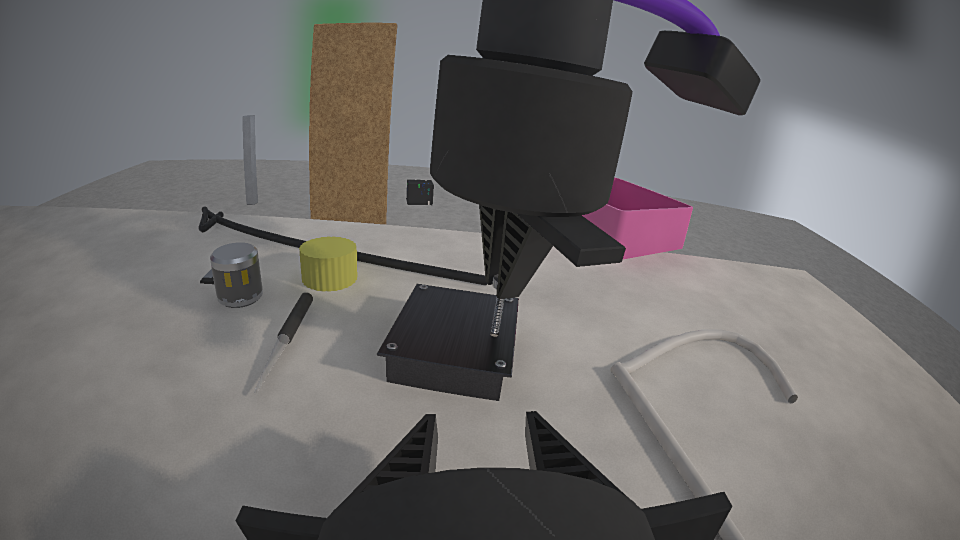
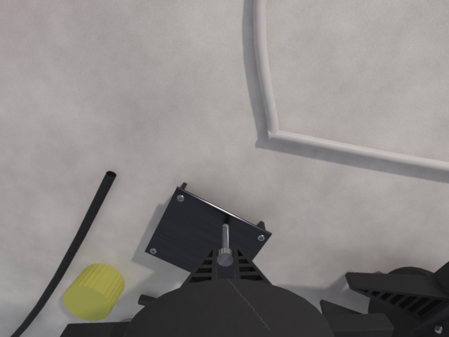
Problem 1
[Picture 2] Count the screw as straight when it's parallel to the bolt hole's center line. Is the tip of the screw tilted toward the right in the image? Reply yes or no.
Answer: no
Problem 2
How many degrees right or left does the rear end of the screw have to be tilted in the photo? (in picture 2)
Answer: 2.7° left.
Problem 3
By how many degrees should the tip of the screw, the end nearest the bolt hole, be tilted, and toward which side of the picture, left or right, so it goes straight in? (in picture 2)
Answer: 2.7° to the right
